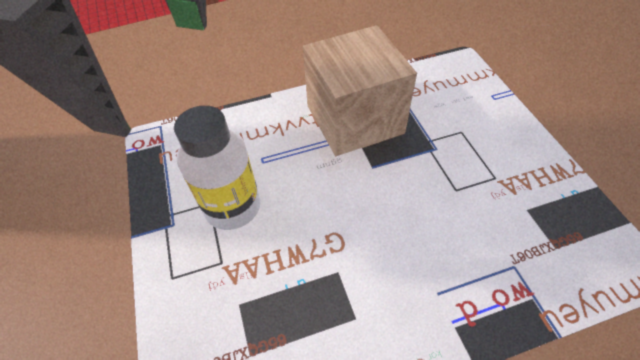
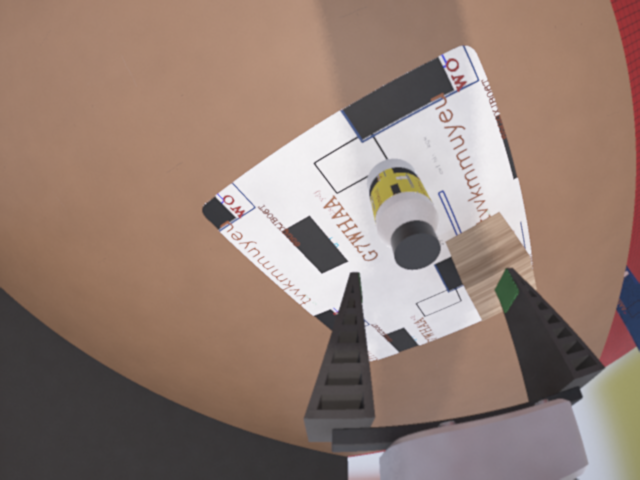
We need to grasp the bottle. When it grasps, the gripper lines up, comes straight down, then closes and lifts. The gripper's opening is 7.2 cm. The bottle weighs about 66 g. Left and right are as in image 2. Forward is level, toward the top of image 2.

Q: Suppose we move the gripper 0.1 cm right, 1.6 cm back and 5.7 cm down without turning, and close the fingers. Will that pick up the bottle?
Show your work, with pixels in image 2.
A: Open fingertips: (350, 233) and (457, 233)
Their height above the table: 5.9 cm
Way in: clear.
The fingers overlap it by 2.4 cm from their tips.
Width at the pads: 3.8 cm
Once gripped, the pads press on it about 30° from head-on.
Weight: about 66 g
Center of mass: (402, 207), 0.5 cm horizontally from the middle of where it's gripped
The pads can hold that.
Answer: Yes.

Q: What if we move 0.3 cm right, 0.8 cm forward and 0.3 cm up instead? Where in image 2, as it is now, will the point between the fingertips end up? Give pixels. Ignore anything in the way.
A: (447, 274)

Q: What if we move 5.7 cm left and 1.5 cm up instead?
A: (309, 309)

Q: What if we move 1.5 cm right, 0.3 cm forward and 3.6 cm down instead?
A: (444, 229)

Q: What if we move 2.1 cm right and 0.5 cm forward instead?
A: (477, 274)

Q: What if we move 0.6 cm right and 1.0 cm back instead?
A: (440, 296)

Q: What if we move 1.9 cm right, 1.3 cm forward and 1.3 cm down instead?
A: (471, 243)

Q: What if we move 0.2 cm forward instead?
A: (436, 278)

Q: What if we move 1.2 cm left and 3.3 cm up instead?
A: (426, 344)
